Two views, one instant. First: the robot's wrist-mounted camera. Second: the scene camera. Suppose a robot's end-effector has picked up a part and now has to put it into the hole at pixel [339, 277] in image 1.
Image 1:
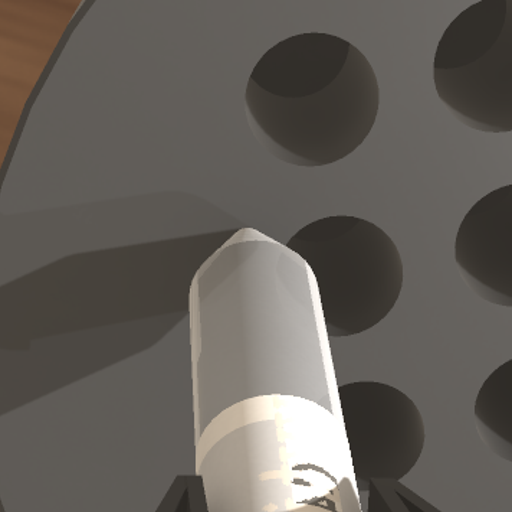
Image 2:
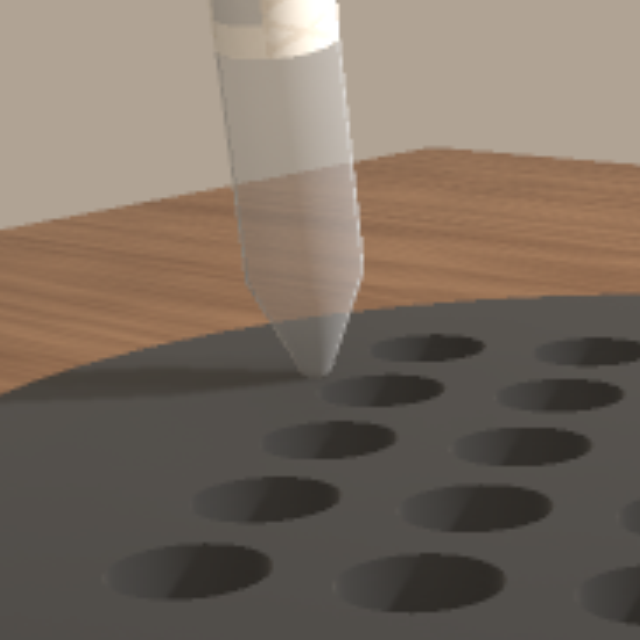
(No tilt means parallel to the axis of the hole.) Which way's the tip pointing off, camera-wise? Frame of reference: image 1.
Toward the camera.

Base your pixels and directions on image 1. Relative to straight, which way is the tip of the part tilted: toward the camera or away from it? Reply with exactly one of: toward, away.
toward

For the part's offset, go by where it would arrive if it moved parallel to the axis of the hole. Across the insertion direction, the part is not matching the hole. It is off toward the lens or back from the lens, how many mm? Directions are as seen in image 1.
Toward the lens, 8.2 mm.

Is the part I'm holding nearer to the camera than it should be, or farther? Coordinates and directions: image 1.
It's nearer than it should be.

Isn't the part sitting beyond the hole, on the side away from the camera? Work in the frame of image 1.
No

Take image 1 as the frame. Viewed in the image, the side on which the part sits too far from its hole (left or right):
Left
